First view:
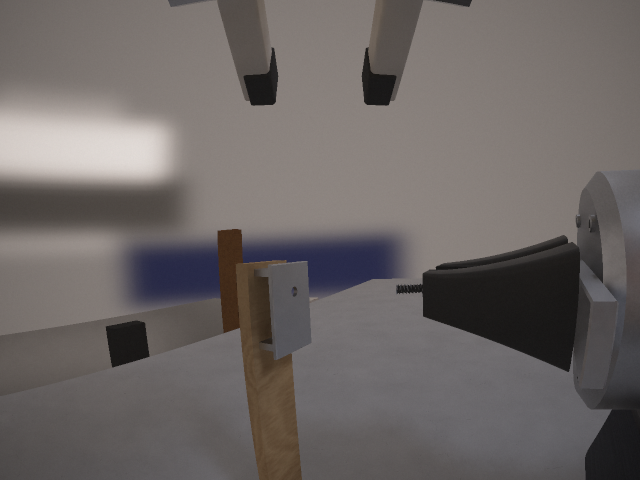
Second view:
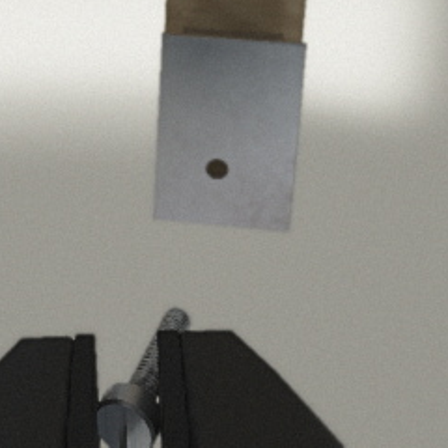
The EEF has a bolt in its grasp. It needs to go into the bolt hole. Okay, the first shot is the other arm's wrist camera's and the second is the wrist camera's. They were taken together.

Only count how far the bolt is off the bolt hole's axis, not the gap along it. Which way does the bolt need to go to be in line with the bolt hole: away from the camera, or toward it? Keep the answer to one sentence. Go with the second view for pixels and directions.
It needs to go toward the camera.
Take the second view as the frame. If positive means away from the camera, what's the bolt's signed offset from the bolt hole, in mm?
+1 mm
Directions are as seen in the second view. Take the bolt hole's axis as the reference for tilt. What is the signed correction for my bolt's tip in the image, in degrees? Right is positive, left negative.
-14°
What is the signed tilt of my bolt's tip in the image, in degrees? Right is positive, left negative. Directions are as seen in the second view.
14°
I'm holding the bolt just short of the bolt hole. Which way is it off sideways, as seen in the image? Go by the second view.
Left.
